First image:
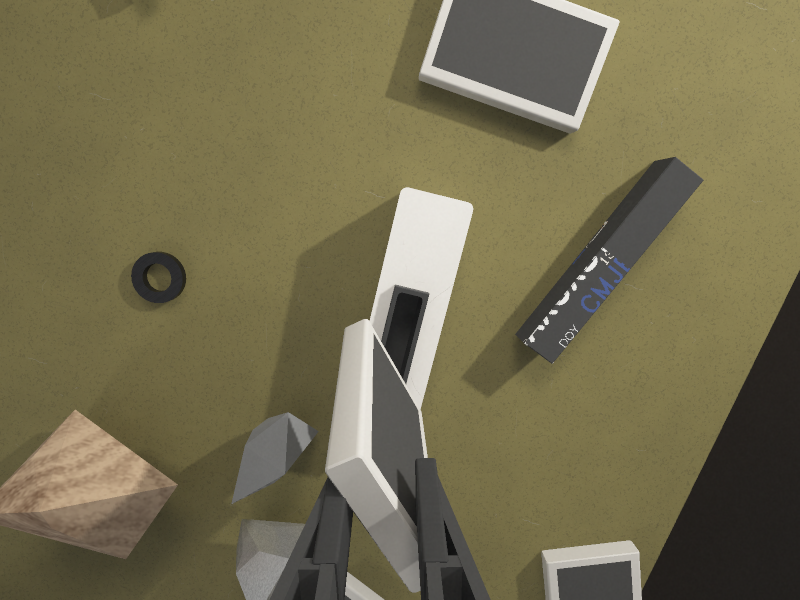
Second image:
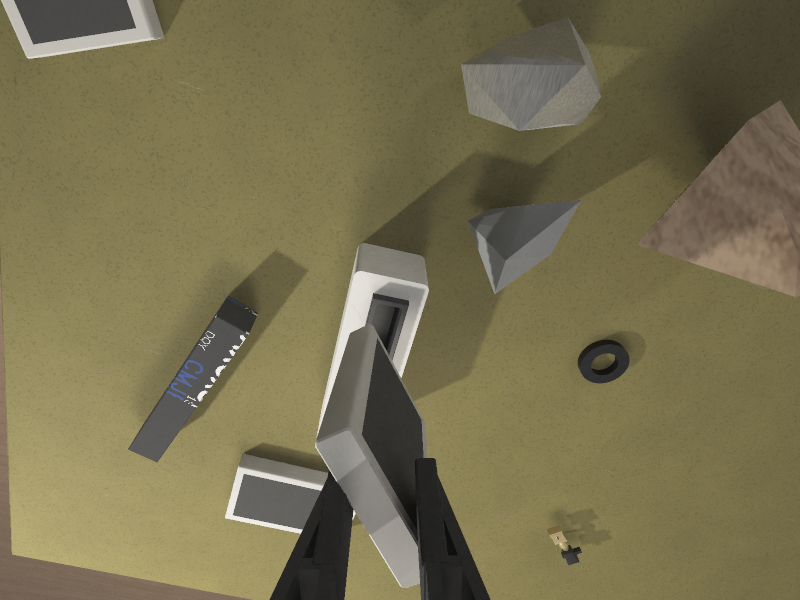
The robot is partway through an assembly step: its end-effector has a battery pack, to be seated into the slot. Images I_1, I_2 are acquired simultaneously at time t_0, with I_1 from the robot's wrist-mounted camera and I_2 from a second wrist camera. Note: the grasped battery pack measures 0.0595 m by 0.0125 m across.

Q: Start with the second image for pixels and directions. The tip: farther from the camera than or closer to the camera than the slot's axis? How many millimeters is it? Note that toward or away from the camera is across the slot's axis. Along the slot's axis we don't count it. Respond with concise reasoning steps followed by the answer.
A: The second image: tip at [388, 380], slot at [376, 353]
The first image: tip at [384, 372], slot at [397, 349]
Let g be the gap along the axis, d the offset away from the second image's camera, and s the offset to the right in the second image
s ≈ 6.2 mm
In the second image it looks 12.6 mm out along the axis: 0.58 g + 0.81 d - 0.02 s = 12.6
In the first image it looks 11.0 mm out along the axis: 0.27 g - 0.96 d - 0.05 s = 11.0
Solving: g = 27.6 mm, d = -4.0 mm
=> Closer, 4.0 mm

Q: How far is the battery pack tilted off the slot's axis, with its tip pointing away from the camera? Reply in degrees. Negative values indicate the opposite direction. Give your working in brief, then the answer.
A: If it were straight, the battery pack would be seen about 39° from end-on
It's seen about 26° from end-on
Its tail end leans 39 - 26 = 13° closer to the camera, so its tip points farther from the camera
=> +13

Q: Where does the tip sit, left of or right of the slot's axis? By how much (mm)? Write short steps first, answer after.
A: Tip at [388, 380], slot at [376, 353]
Gap along the axis ≈ 27.5 mm
Pushed straight in, it lands at [388, 347]
Its miss has a component of 11.6 px right
Scale that way ≈ 1.88 px/mm
Offset = 11.6 / 1.88 = 6.2 mm
=> Right, 6.2 mm

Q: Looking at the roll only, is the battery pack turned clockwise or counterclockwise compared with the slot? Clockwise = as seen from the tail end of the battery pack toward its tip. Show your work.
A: Across its tip, its midline runs from [377, 385] to [398, 375]
Matched to the slot, that would run from [376, 377] to [399, 383]
So it's rolled about 40° counterclockwise
=> Counterclockwise

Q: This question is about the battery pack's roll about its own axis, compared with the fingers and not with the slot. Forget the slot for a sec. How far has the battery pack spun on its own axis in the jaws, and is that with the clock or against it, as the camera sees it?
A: 25 degrees against the clock

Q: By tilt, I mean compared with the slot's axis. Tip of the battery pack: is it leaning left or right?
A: Right.

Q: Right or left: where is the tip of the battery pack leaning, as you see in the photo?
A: right

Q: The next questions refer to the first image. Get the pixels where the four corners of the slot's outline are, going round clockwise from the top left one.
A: [398, 291], [423, 297], [396, 404], [372, 398]

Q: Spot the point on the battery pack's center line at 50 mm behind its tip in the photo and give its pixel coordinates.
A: [386, 440]

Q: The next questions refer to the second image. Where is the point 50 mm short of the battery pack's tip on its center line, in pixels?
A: [383, 437]

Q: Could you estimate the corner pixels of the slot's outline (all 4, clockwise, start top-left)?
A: [376, 303], [402, 308], [376, 398], [353, 394]

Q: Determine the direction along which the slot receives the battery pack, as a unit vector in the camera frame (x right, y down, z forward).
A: [0.00, -0.49, 0.87]

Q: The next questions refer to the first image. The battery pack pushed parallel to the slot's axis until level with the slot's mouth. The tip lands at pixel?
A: [385, 356]
